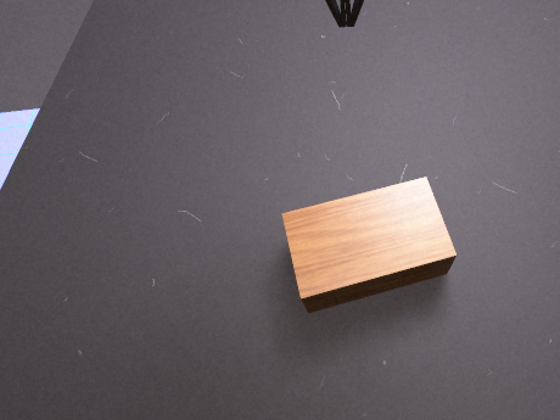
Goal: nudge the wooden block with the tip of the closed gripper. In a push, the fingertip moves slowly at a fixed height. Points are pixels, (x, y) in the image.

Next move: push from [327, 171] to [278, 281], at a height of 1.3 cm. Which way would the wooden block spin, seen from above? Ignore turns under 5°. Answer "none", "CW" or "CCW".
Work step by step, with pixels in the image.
In the image, it goes mostly down.
The center of mass is at [367, 245].
The push's line passes left of the center of mass.
Pushing down, left of the center of mass, turns it counterclockwise.
Answer: CCW
